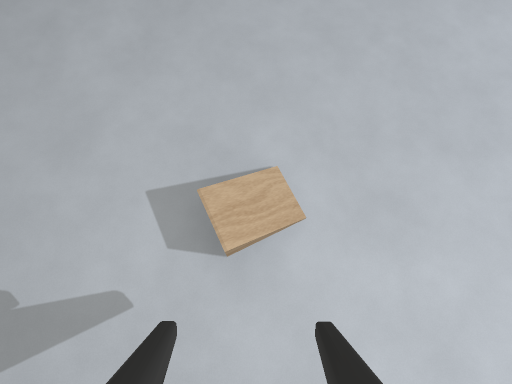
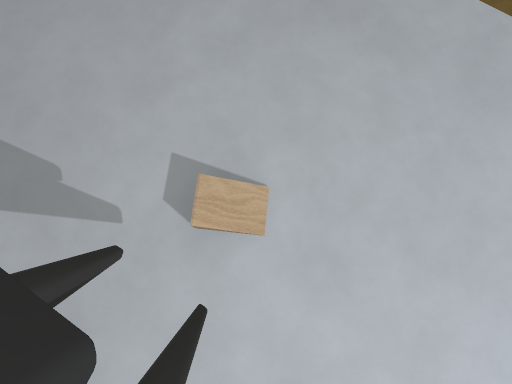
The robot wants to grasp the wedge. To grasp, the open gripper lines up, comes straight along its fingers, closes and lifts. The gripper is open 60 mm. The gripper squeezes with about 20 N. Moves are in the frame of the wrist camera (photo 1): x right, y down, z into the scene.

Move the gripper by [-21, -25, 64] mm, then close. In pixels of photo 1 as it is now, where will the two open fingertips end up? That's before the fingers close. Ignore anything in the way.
[171, 244] and [263, 245]

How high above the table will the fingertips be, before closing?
10 mm

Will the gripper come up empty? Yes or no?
Yes

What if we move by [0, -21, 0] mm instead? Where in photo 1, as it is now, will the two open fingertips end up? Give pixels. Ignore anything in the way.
[176, 280] and [315, 280]

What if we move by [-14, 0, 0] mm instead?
[144, 329] and [282, 329]

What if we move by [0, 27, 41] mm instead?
[196, 343] and [300, 343]

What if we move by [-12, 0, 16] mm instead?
[161, 313] and [284, 314]
